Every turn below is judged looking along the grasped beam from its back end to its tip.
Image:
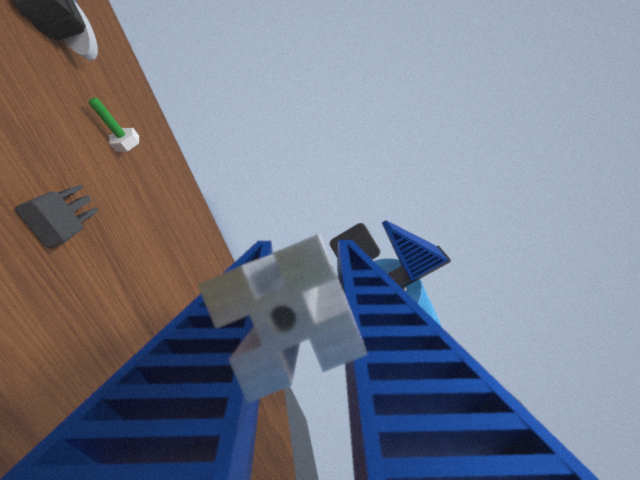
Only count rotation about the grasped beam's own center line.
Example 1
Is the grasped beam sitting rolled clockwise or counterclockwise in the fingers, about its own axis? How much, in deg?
22° counterclockwise
